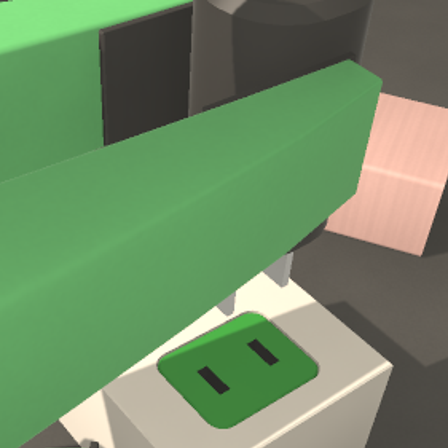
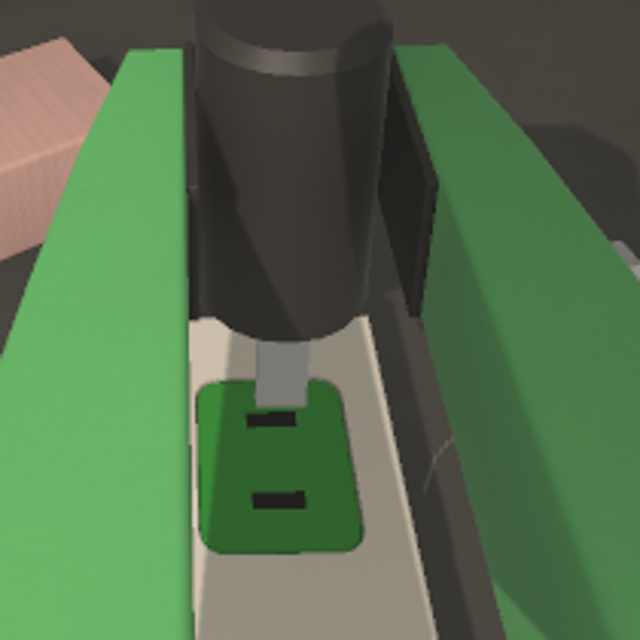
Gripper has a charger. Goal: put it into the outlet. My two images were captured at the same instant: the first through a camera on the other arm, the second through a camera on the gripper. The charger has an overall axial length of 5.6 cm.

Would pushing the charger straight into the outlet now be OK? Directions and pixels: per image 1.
Yes. It's lined up and straight, so guide it straight in.
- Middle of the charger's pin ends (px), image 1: (246, 292)
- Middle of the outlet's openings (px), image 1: (238, 366)
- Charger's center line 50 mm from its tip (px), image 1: (281, 17)
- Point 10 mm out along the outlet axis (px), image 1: (243, 330)
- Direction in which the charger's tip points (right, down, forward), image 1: [-0.05, 0.65, 0.76]
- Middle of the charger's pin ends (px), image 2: (275, 362)
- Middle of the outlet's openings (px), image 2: (274, 458)
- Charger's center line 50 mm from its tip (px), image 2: (289, 46)
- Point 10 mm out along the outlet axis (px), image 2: (277, 411)
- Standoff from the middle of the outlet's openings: 19.6 mm
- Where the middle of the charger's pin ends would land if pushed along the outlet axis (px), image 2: (271, 458)
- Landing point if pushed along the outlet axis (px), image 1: (237, 364)
